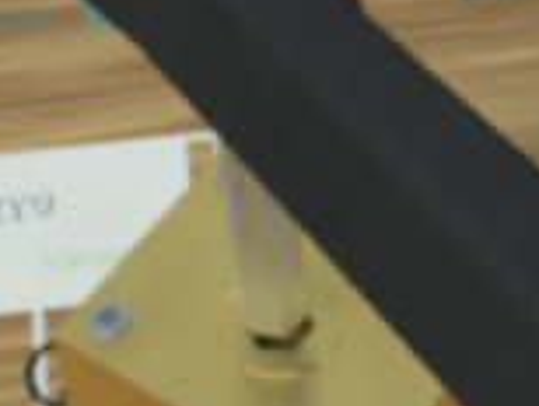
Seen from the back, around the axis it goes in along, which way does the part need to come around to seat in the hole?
Counterclockwise

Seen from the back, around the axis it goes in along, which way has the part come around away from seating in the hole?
Clockwise
